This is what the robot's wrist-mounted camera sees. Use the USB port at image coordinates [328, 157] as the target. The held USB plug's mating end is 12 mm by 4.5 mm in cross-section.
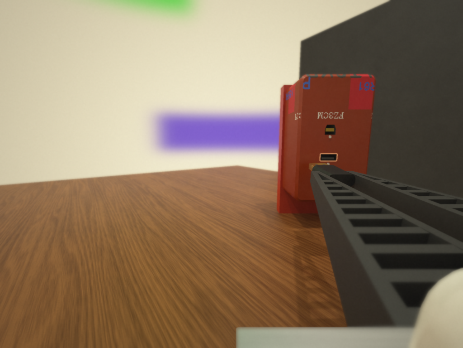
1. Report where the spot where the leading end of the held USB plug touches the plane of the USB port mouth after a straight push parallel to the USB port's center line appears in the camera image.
[312, 164]
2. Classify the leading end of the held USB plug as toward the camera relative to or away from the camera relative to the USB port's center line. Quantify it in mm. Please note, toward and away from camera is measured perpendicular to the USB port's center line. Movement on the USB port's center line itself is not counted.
Toward, 10.4 mm
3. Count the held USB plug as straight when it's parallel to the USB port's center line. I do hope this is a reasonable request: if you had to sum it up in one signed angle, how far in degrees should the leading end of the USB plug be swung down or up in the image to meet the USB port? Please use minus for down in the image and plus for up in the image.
-7°
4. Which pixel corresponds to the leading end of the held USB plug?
[316, 166]
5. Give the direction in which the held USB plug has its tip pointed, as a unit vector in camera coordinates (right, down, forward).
[0.00, -0.27, 0.96]
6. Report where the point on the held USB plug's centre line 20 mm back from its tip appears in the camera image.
[329, 173]
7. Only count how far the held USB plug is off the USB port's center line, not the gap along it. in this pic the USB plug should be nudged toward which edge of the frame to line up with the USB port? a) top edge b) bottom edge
a
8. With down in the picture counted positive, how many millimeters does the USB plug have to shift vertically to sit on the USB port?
-8.1 mm
